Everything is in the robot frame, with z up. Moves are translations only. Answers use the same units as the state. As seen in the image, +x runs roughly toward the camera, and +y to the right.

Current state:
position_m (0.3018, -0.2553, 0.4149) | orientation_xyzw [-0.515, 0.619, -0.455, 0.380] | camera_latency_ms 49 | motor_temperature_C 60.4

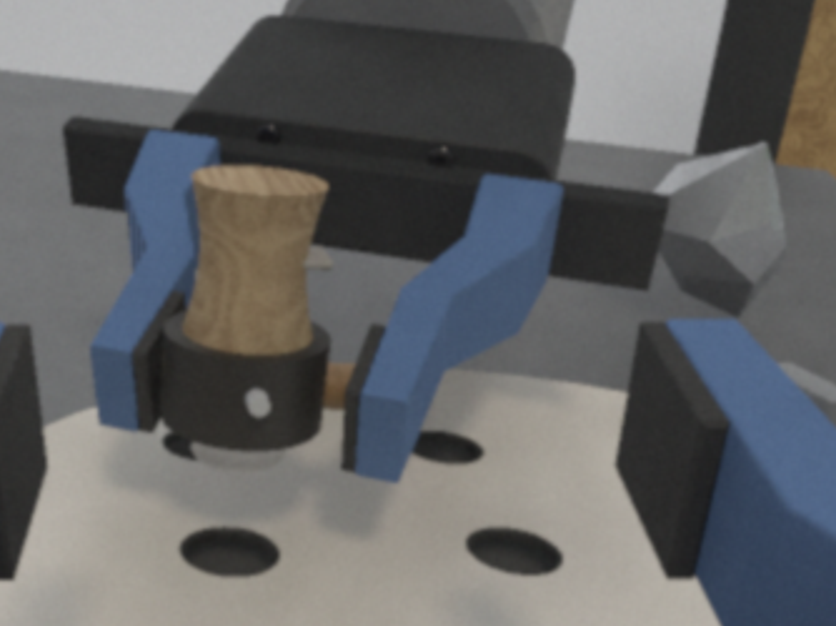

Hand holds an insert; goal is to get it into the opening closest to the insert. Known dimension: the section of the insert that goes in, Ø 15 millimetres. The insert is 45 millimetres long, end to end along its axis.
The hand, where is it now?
(0.3018, -0.2553, 0.4149)

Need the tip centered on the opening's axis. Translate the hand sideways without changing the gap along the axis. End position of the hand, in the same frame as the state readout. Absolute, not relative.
(0.3018, -0.2553, 0.4149)

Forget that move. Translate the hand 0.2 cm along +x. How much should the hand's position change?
(0.0020, 0.0000, 0.0000)
